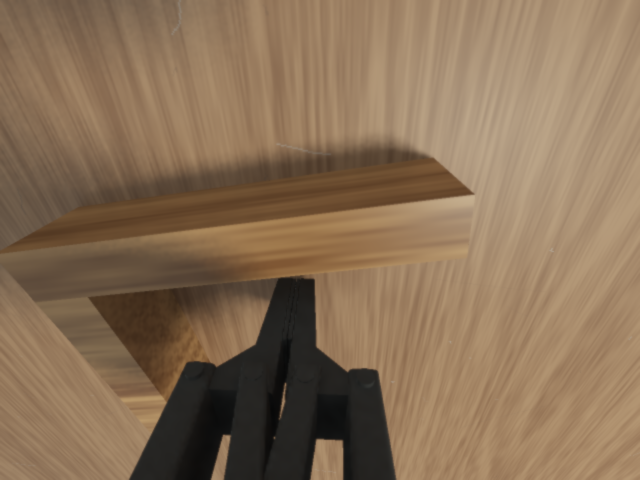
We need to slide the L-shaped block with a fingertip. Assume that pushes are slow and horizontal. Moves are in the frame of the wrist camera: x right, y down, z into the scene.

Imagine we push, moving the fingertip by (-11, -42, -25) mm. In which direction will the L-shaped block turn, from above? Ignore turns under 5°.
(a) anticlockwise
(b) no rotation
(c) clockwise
a

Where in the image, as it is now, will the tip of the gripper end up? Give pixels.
(255, 182)

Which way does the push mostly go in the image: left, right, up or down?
up
